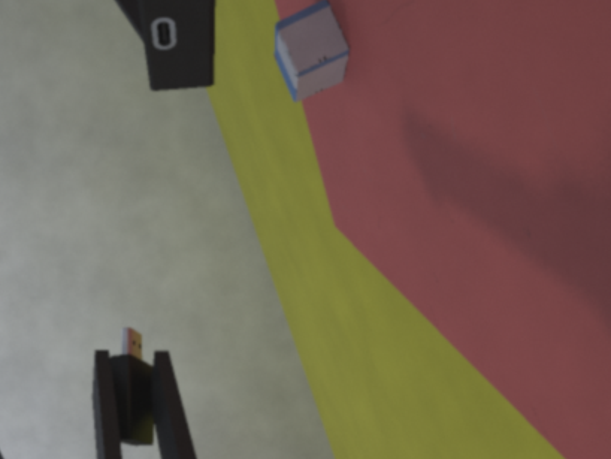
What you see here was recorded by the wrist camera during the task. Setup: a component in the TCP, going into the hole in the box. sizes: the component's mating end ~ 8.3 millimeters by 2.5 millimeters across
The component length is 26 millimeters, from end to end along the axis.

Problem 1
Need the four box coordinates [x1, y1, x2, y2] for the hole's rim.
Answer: [156, 21, 170, 45]

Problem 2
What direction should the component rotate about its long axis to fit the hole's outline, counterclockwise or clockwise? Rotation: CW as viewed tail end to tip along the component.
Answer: Clockwise

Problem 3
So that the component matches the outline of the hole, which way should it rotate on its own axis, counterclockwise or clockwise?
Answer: Clockwise

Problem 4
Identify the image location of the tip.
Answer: (131, 331)

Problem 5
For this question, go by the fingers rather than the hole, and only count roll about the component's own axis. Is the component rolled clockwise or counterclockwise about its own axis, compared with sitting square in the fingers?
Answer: Counterclockwise

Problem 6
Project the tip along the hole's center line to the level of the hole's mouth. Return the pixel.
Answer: (140, 62)

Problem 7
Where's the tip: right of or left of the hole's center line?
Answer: Left

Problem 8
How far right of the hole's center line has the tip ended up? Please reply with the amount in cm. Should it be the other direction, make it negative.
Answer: -0.53

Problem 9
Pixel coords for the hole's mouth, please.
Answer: (164, 33)

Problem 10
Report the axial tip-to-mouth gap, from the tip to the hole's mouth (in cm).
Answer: 6.77 cm

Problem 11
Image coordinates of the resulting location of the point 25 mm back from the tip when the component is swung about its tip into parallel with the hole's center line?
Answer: (128, 439)

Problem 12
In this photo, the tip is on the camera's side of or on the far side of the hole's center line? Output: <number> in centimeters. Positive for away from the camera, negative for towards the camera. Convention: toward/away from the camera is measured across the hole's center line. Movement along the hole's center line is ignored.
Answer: 1.02

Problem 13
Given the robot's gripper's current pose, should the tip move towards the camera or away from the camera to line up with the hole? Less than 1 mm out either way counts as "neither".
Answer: Towards

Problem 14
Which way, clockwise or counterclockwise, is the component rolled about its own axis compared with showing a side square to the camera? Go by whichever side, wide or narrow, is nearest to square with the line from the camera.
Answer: Counterclockwise

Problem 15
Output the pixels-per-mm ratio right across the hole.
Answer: 4.4

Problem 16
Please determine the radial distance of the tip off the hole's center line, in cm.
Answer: 1.15 cm
